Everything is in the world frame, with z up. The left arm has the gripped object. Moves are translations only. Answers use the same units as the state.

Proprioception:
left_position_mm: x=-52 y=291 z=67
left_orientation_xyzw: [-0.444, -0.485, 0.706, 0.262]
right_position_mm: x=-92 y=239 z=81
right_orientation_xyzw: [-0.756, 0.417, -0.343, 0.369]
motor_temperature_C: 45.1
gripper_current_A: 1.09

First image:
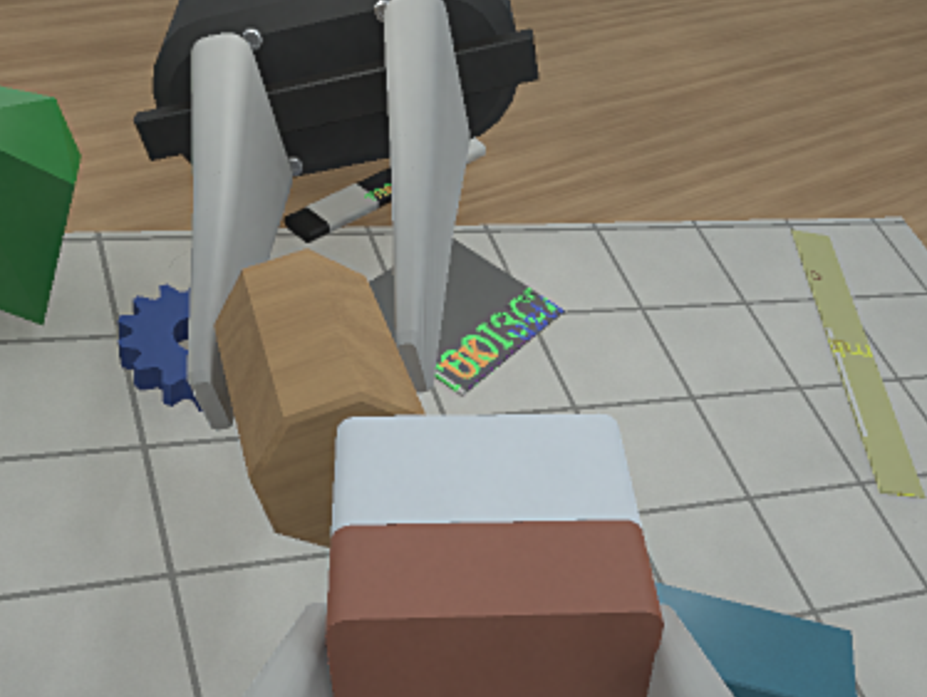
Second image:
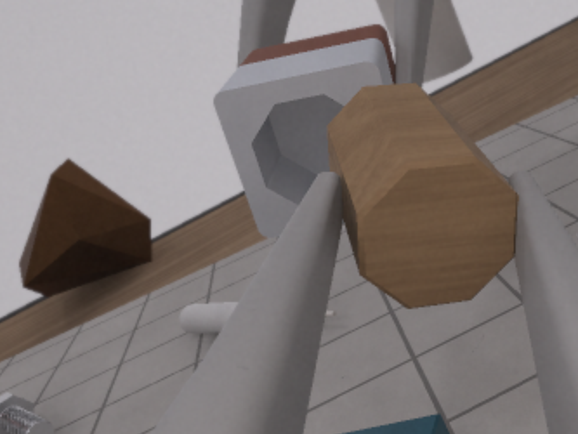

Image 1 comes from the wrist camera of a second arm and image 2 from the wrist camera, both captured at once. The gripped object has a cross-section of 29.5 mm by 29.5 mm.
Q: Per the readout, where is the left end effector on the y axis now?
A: 291 mm
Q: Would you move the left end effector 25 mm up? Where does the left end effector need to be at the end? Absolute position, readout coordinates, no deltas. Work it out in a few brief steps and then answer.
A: Now at x=-52 y=291 z=67
Move by x=0 y=0 z=25
x: -52 + 0 = -52
y: 291 + 0 = 291
z: 67 + 25 = 92
So: x=-52 y=291 z=92
